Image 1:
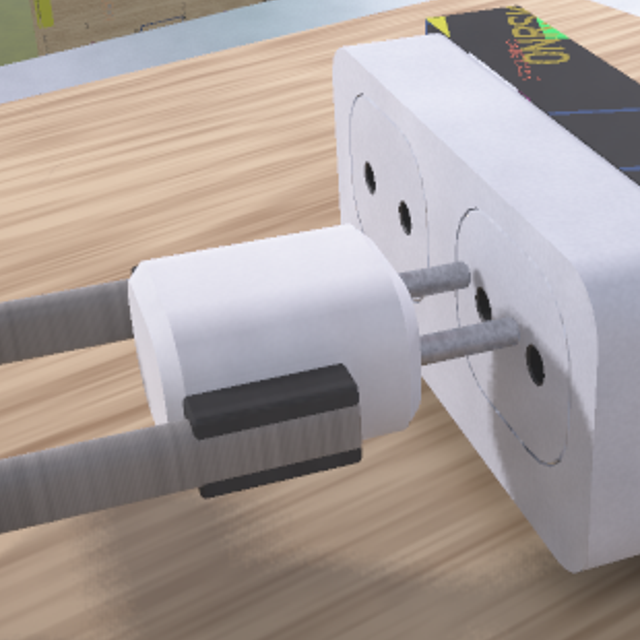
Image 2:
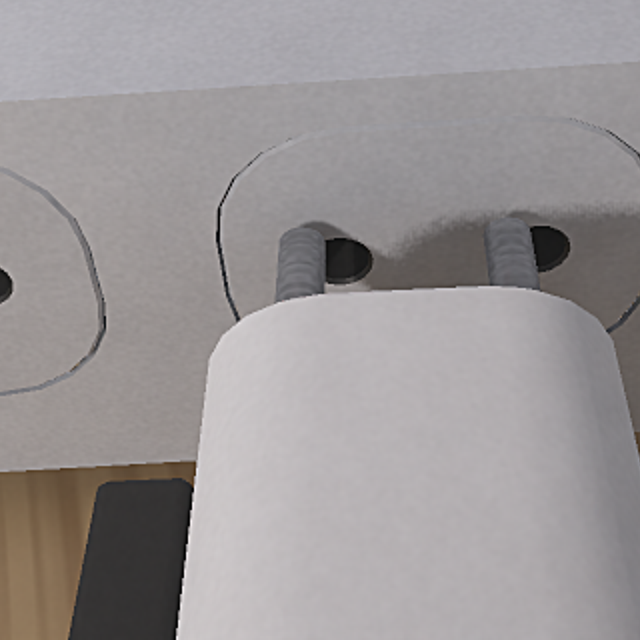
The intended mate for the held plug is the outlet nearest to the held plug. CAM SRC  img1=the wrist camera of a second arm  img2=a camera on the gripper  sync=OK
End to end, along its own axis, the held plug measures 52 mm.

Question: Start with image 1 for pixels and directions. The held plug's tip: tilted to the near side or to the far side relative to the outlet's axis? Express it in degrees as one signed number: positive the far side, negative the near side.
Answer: -1

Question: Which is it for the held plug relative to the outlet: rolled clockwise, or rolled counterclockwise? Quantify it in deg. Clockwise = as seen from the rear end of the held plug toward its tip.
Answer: 0 degrees

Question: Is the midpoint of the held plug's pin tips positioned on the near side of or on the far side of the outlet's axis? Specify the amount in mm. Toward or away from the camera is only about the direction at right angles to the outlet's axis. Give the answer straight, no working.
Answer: 0 mm
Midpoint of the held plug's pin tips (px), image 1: [490, 301]
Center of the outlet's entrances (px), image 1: [508, 334]
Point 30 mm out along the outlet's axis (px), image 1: [320, 377]
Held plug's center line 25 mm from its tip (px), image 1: [333, 333]
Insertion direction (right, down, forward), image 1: [0.93, -0.20, 0.31]
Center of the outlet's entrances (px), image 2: [438, 255]
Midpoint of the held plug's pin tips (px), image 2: [404, 235]
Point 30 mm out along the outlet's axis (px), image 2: [469, 543]
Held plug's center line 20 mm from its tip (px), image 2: [413, 415]
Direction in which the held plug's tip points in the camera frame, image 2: [-0.01, -0.58, 0.81]
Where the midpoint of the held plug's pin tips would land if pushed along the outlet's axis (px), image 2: [403, 223]
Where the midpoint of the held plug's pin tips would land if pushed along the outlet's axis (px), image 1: [499, 299]
